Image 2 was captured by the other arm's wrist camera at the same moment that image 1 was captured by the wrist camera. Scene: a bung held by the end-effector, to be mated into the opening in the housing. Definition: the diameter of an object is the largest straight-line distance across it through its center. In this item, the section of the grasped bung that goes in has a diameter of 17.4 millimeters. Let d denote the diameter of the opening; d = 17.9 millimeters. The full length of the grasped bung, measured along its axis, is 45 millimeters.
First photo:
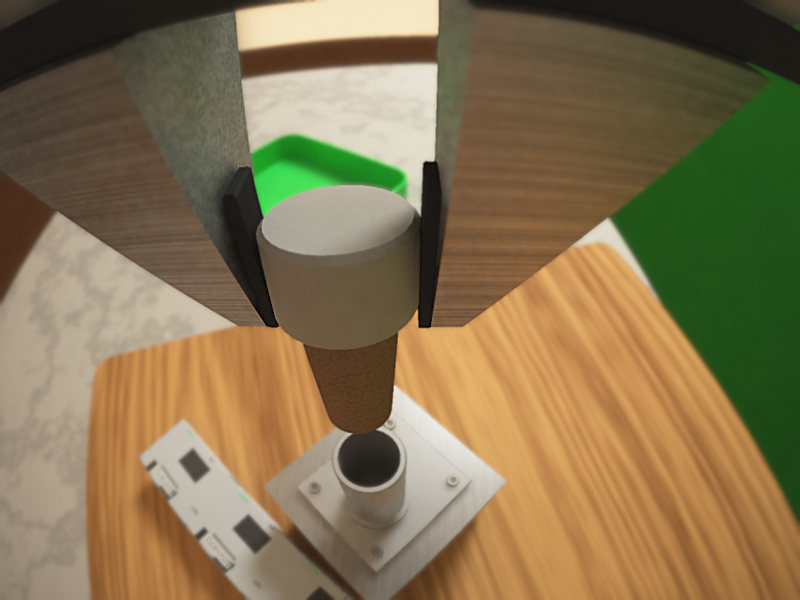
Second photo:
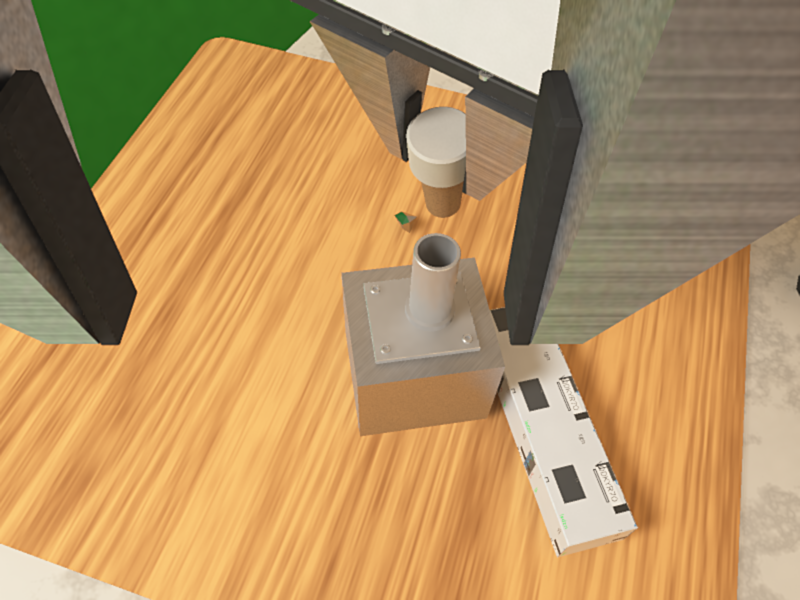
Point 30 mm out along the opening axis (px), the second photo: [442, 206]
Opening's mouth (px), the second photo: [437, 251]
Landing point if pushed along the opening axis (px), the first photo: [369, 457]
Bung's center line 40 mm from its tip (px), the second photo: [441, 142]
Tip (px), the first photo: [359, 406]
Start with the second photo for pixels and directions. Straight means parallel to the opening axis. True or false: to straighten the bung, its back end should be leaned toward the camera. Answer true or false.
false
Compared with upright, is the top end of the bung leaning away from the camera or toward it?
toward
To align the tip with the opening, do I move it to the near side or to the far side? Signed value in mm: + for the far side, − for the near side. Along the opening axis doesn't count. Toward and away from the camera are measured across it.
0
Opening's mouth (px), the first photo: [369, 457]
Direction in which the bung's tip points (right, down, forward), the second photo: [0.07, 0.40, 0.91]
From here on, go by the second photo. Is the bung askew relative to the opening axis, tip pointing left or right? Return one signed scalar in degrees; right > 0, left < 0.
5
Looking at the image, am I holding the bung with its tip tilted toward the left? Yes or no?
No
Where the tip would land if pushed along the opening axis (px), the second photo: [437, 251]
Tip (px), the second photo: [443, 202]
